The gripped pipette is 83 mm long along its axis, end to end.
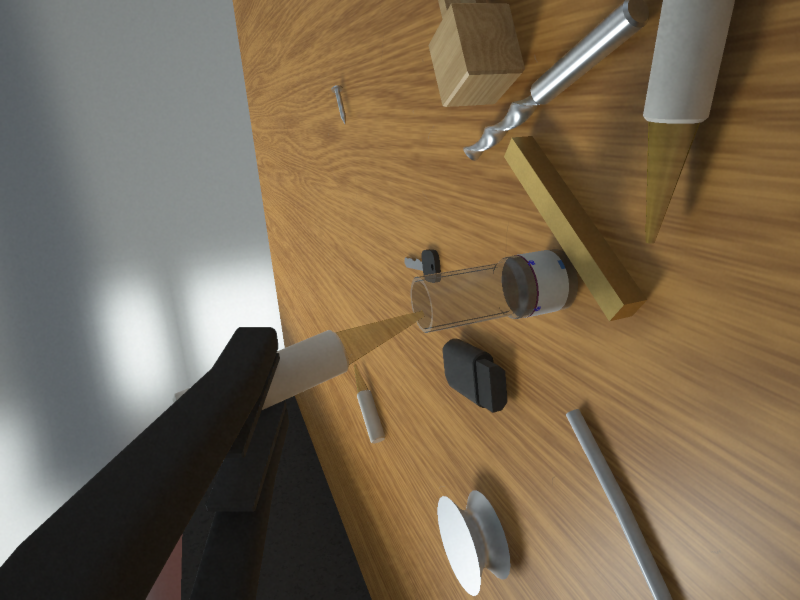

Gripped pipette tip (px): x=422, y=313
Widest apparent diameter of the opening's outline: 49 px
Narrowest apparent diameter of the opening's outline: 17 px
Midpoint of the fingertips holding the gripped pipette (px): x=263, y=379
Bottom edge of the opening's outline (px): x=425, y=329
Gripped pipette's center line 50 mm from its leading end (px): x=288, y=372
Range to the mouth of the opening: 18.1 cm
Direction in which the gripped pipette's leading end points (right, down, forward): [0.85, -0.36, 0.37]
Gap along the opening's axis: 0.4 mm

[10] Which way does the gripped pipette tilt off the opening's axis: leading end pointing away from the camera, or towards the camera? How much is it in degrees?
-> Away, 4°

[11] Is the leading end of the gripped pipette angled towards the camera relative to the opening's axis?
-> No

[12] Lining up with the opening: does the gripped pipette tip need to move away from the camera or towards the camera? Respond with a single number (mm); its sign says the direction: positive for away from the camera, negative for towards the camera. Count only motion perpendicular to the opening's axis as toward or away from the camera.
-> 0.8

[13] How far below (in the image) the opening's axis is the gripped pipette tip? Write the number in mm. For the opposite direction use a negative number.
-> 3.1

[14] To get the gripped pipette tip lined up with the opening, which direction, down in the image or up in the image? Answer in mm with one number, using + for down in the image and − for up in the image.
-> -3.1

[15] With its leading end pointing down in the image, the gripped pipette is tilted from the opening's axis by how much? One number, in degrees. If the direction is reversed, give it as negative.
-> -11

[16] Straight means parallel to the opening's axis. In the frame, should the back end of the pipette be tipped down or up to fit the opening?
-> up
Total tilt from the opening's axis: 12°
